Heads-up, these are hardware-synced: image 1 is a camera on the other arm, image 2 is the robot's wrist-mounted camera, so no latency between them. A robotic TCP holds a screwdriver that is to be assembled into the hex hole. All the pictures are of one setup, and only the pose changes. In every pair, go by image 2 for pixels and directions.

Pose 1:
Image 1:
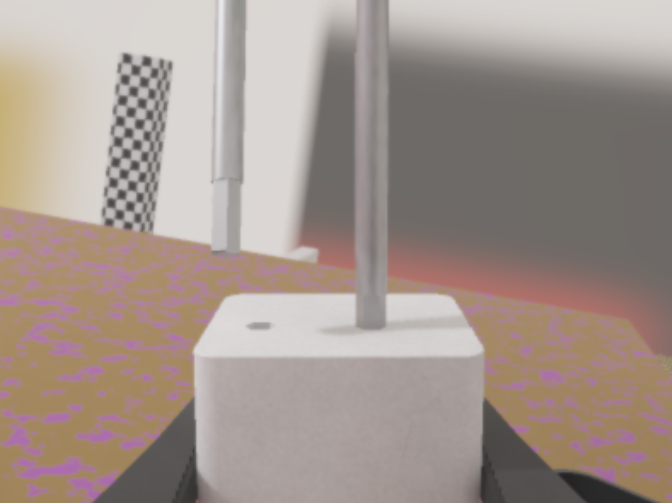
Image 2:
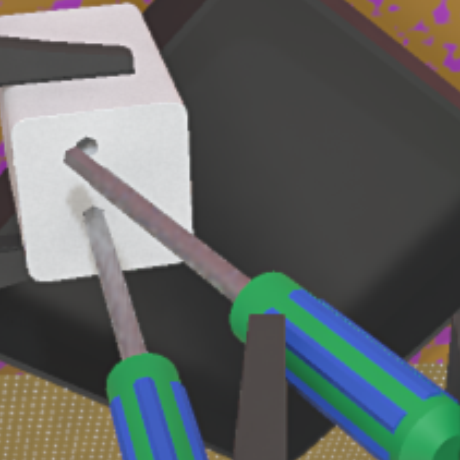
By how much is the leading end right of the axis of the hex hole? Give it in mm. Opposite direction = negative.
-3.1
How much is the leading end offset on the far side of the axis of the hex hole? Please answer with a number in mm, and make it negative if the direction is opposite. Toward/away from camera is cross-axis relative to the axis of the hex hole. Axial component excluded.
-4.8
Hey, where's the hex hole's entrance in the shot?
(87, 147)

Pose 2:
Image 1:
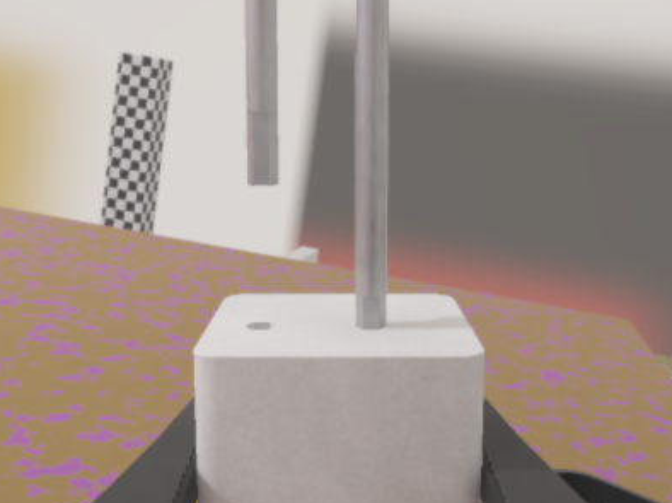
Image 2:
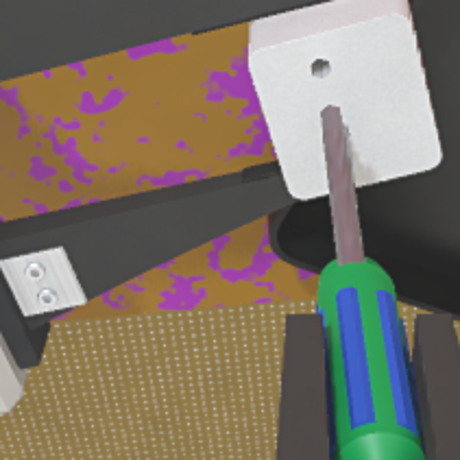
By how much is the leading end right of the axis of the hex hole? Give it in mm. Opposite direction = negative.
1.4
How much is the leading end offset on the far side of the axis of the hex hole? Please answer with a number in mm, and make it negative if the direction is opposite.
0.2
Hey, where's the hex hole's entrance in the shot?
(320, 68)

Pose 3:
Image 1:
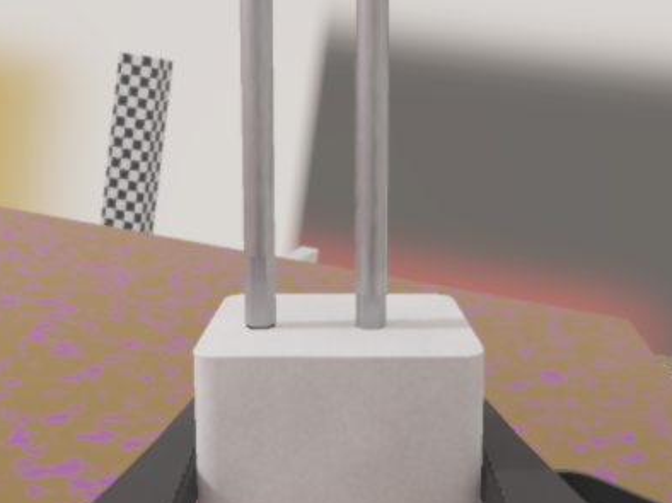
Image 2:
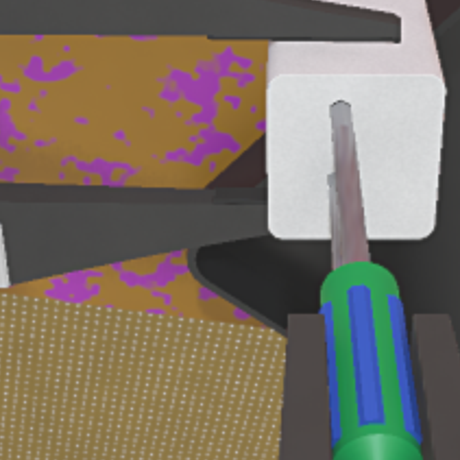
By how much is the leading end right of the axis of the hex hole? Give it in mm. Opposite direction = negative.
0.0
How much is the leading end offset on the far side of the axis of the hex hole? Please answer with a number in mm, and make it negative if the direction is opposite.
0.0
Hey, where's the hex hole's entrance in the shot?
(340, 110)

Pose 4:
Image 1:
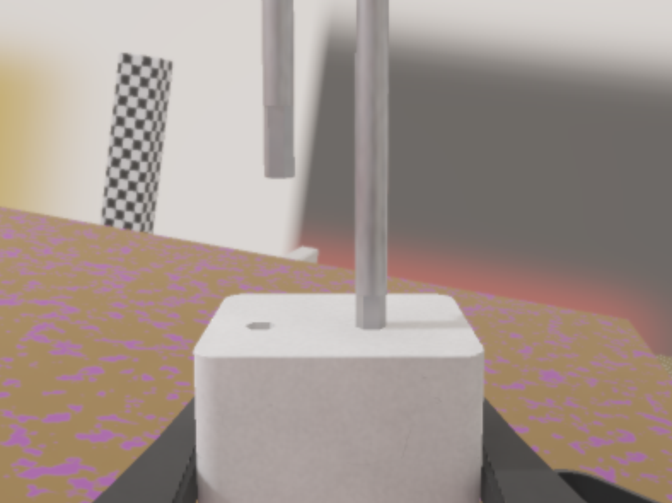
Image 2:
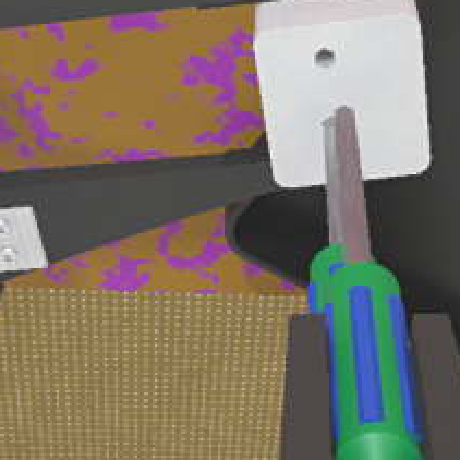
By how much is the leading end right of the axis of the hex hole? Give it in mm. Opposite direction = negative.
2.8
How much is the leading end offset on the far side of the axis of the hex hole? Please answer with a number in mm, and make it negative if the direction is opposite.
2.5
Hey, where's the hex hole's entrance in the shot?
(324, 58)

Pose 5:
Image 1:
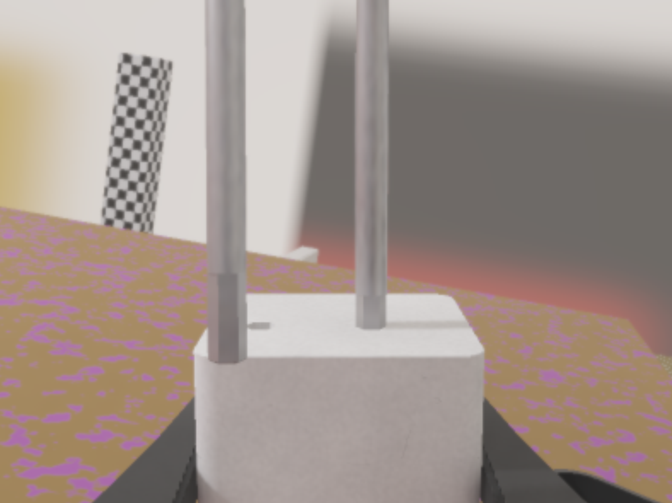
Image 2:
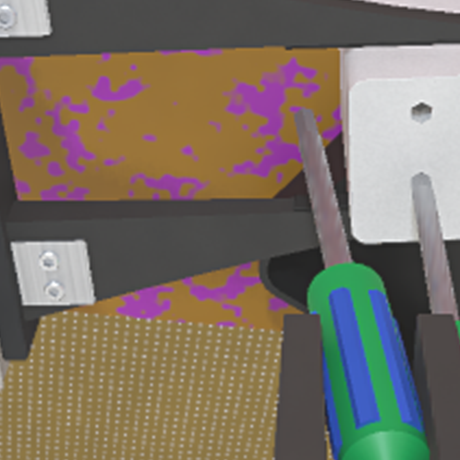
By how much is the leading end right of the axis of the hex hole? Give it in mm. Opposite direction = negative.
-22.5
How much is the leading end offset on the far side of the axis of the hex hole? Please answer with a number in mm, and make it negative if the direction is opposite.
-3.5
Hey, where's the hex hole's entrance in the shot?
(421, 113)
